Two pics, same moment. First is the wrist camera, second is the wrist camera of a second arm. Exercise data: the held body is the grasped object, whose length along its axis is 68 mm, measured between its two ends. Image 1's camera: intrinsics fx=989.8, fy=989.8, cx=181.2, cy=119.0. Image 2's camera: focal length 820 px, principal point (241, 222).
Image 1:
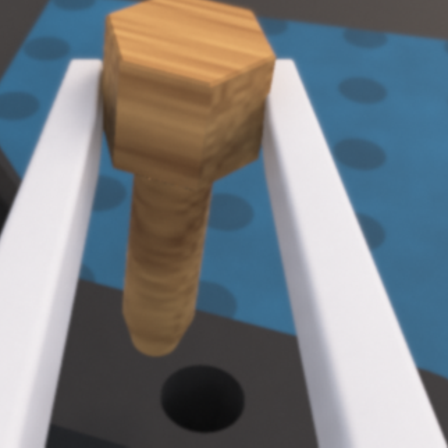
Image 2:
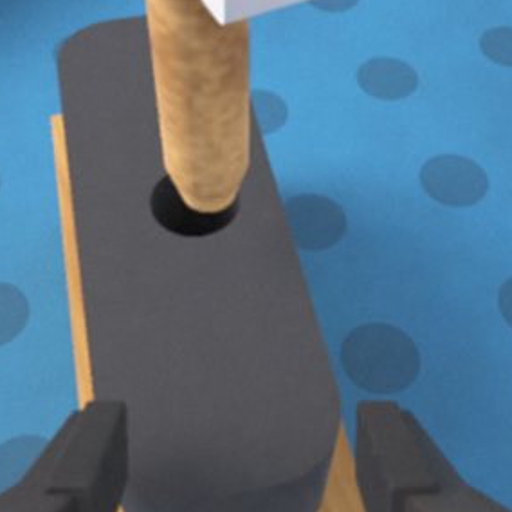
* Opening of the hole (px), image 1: (202, 397)
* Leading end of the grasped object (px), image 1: (154, 338)
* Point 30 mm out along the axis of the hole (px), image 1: (212, 289)
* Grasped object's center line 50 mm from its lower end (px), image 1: (178, 129)
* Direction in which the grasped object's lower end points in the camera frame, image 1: [-0.09, 0.81, 0.58]
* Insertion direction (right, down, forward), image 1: [-0.05, 0.82, 0.57]
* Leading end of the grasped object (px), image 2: (209, 191)
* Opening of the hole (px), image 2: (195, 200)
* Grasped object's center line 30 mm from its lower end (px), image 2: (200, 46)
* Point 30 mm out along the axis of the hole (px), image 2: (186, 82)
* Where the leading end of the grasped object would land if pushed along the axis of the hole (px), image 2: (211, 242)
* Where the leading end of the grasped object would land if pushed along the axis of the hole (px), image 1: (152, 388)
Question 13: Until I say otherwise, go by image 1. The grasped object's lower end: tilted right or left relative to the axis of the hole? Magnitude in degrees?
Left, 3°
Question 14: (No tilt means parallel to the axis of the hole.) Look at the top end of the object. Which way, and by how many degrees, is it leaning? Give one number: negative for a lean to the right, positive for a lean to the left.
-3°
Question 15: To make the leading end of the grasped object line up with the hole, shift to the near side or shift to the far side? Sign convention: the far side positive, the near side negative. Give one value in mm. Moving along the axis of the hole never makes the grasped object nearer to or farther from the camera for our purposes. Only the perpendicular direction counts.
-1
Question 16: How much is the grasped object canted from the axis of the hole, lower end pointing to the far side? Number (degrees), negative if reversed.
1
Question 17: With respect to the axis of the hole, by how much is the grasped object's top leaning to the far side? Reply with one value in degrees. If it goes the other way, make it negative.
-1
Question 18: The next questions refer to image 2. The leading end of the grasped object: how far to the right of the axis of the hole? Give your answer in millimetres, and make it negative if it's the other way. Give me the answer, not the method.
3
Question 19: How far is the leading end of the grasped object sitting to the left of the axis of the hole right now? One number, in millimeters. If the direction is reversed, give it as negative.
-3
